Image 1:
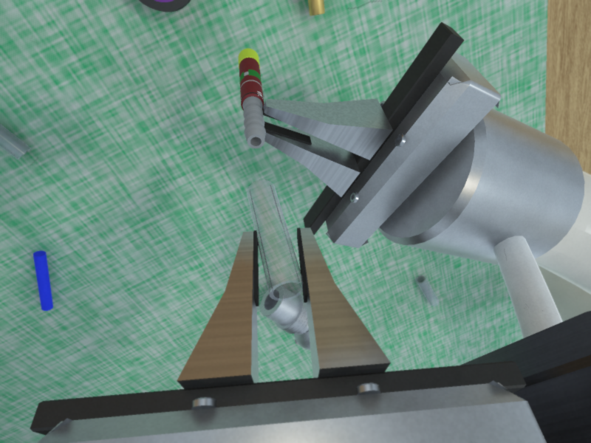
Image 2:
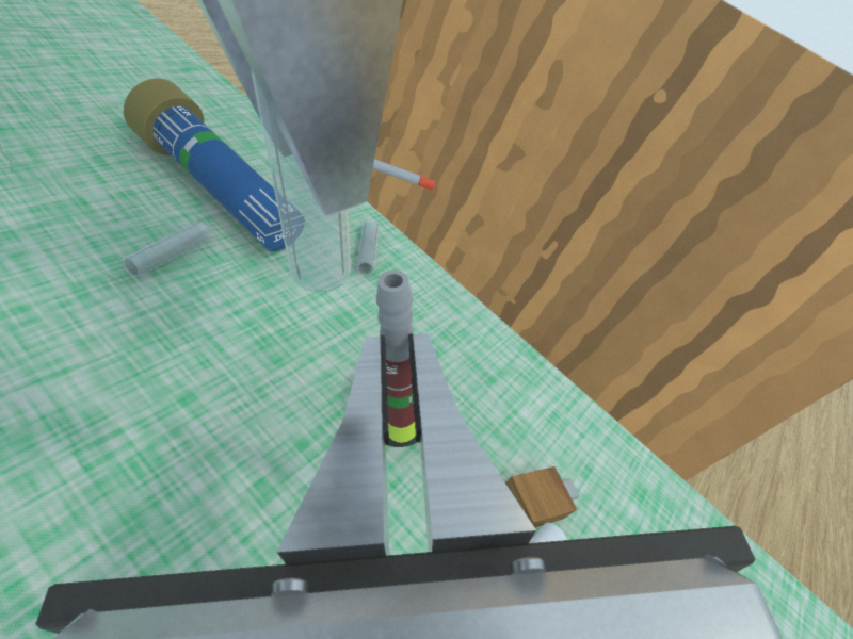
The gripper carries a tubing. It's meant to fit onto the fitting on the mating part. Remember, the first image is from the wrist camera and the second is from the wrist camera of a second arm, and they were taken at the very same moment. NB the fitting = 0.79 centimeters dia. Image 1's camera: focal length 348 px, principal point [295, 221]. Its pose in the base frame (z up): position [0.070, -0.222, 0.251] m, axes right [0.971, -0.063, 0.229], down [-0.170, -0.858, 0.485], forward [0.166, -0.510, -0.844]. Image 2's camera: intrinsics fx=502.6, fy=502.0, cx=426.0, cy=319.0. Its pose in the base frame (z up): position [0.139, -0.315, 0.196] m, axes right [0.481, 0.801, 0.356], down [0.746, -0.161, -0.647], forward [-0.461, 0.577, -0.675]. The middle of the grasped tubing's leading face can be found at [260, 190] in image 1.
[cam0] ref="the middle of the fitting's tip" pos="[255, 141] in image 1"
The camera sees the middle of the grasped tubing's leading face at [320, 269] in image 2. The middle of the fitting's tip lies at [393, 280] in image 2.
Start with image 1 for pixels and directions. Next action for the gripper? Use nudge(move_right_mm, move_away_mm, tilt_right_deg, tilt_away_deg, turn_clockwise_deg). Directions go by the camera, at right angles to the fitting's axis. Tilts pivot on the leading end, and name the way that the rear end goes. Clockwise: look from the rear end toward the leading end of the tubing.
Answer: nudge(-0.2, -14.3, -7, 2, 0)
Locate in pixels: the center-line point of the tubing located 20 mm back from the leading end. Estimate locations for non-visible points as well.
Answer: [271, 229]
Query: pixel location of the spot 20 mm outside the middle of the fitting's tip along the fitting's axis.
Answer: [259, 179]
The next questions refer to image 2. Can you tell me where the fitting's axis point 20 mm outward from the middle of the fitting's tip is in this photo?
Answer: [388, 201]
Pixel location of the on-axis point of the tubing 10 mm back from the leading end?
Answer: [316, 230]
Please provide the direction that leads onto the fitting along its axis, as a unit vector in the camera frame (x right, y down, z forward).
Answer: [-0.01, 0.63, 0.77]
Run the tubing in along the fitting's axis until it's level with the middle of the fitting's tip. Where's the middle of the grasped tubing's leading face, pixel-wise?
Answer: [328, 306]
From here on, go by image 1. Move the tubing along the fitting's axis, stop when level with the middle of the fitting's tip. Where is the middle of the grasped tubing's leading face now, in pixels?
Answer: [259, 171]
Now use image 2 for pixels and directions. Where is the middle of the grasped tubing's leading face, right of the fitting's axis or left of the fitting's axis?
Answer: left
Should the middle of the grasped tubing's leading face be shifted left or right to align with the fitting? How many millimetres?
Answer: 13 mm right
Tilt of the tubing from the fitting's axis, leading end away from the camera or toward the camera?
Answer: away
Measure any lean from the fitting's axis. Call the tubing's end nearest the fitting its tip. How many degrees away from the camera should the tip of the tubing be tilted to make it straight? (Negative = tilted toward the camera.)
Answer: -6°
